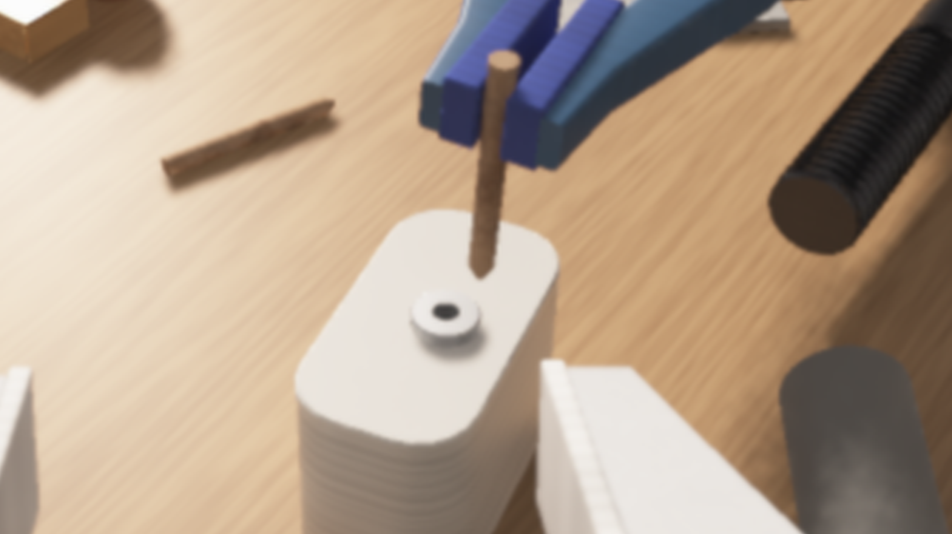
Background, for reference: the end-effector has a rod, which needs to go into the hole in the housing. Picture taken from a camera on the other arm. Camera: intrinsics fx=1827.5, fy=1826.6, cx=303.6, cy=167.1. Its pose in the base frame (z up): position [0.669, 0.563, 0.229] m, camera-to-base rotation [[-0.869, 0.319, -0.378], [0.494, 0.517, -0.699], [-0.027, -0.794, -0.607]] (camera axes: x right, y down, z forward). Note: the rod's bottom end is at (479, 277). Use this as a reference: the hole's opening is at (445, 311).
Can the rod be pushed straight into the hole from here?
No. Swing the rod's top 3° left, pivoting on its leading end. Shift the rod 5.5 mm left and 1.4 mm towards the camera. Then push it straight in.

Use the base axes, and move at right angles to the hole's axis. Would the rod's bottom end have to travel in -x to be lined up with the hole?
No

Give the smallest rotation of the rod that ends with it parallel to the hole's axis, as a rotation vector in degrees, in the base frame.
[3, 2, 0]

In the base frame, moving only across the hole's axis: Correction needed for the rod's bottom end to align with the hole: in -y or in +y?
-y

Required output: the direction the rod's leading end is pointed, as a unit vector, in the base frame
[0.03, -0.05, -1.00]

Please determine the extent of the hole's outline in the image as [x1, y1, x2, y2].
[430, 301, 460, 321]

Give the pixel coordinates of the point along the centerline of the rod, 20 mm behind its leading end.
(490, 185)

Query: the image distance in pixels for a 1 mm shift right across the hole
5.9

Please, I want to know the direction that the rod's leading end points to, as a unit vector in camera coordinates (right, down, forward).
[-0.02, 0.78, 0.63]

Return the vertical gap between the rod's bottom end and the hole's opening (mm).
6.8

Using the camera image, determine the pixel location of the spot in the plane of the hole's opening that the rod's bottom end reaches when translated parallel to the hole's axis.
(478, 307)
